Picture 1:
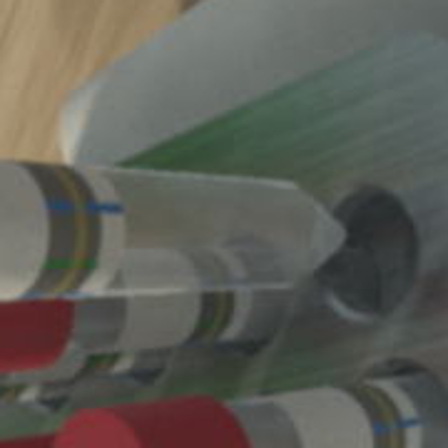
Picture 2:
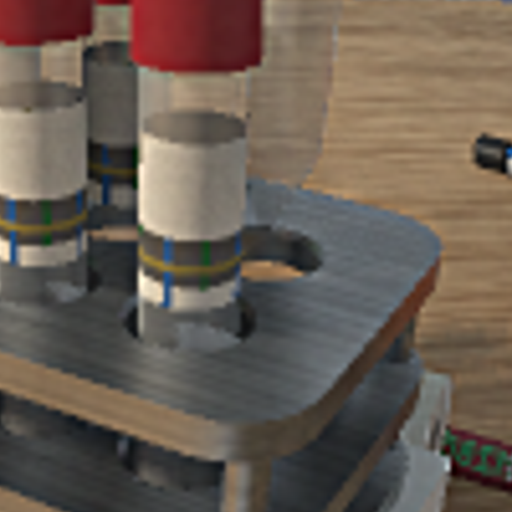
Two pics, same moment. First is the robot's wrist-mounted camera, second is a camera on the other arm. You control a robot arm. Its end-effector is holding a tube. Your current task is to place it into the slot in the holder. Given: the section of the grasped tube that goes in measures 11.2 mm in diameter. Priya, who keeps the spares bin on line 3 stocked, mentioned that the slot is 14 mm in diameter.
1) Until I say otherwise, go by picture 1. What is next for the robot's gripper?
Swing the tube's back end 4° away from the viewer, pivoting on its tip. Move the tube 1.9 mm toward the bottom of the picture and 1.3 mm toward the viewer. Then guide it straight in.
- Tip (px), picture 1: (335, 235)
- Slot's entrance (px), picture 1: (363, 252)
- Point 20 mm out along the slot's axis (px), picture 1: (238, 254)
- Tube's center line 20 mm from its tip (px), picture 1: (214, 233)
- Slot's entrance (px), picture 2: (263, 251)
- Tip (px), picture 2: (266, 220)
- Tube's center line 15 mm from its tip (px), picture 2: (280, 109)
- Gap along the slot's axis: 3.3 mm
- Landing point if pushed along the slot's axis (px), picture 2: (265, 243)
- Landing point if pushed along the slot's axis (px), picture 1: (353, 235)
